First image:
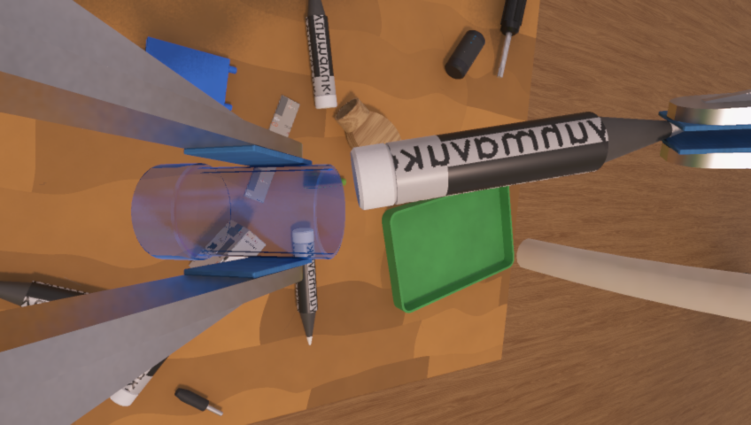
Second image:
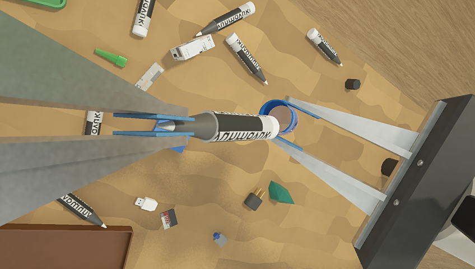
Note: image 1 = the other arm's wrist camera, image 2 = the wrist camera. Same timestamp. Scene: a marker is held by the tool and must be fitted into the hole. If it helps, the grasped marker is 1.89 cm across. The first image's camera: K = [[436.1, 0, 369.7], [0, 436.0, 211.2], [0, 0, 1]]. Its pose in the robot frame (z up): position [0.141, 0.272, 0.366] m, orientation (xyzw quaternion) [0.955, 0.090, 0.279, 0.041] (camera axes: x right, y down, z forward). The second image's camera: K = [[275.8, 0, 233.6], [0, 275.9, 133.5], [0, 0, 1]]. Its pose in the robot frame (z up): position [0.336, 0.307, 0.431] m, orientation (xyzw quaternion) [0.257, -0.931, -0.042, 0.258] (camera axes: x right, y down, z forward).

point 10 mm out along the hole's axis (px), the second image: [273, 116]
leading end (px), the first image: [355, 179]
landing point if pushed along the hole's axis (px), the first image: [331, 180]
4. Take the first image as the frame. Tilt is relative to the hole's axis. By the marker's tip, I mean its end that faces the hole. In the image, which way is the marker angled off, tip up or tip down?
Tip down
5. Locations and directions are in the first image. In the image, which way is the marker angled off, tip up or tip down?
Tip down
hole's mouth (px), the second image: [275, 116]
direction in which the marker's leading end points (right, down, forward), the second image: [0.60, -0.01, 0.80]
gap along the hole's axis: 7.5 mm
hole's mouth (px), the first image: [332, 211]
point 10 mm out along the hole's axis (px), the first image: [363, 211]
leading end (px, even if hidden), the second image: [269, 127]
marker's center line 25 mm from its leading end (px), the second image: [252, 127]
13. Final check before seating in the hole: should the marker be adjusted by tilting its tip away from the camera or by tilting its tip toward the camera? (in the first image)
It should be adjusted by tilting its tip 19° away from the camera.
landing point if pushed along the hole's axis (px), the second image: [270, 127]
